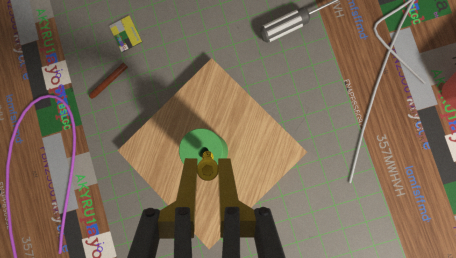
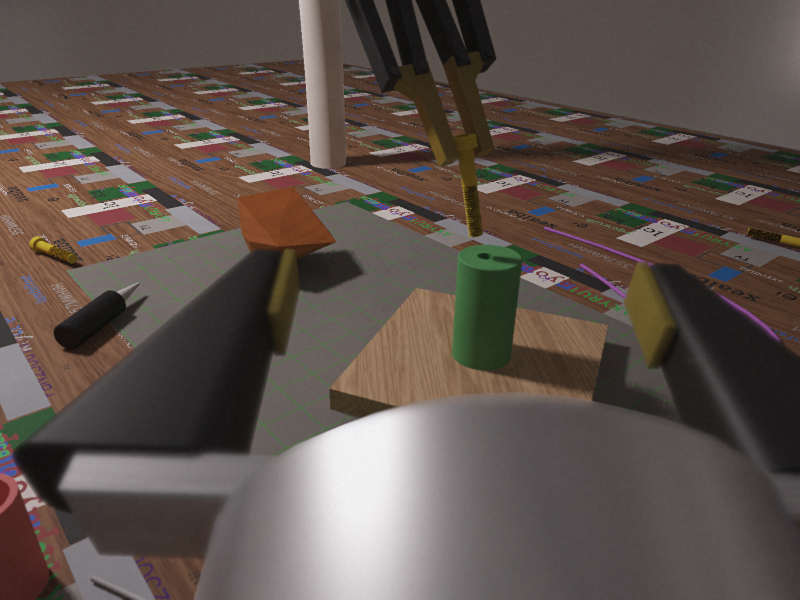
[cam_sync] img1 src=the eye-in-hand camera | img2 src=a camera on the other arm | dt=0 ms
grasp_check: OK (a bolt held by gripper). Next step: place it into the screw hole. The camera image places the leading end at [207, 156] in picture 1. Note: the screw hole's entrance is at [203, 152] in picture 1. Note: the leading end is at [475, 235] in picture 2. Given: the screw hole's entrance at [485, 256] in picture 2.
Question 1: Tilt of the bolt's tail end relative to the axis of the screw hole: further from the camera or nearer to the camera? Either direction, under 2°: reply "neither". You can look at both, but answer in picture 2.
Further
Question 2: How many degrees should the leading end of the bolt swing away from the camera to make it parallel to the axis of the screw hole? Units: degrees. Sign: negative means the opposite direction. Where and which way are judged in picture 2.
+4
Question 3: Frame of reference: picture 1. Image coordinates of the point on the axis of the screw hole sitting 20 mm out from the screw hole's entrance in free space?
[199, 151]
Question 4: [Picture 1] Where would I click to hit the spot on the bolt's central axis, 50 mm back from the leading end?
[207, 169]
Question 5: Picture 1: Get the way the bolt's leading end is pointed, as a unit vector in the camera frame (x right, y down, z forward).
[-0.06, -0.07, 1.00]
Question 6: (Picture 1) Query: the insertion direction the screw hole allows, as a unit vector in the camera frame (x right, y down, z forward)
[0.07, 0.08, 0.99]
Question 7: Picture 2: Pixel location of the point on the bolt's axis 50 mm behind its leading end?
[463, 138]
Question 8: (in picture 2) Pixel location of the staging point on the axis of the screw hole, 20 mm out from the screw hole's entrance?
[488, 220]
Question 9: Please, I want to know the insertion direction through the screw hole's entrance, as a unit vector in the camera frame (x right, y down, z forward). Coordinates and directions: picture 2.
[-0.02, 0.88, 0.47]
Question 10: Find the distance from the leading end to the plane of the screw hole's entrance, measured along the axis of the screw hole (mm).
11.7 mm
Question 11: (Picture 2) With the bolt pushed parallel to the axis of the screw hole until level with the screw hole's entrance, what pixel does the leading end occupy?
[474, 255]
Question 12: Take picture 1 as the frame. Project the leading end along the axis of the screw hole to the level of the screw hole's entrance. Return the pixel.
[209, 156]
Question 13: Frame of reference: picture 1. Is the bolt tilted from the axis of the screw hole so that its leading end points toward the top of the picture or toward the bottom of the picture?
Up
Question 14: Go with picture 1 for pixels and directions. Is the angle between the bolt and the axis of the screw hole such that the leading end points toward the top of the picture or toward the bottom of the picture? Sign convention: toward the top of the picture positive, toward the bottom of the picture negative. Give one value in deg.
+9
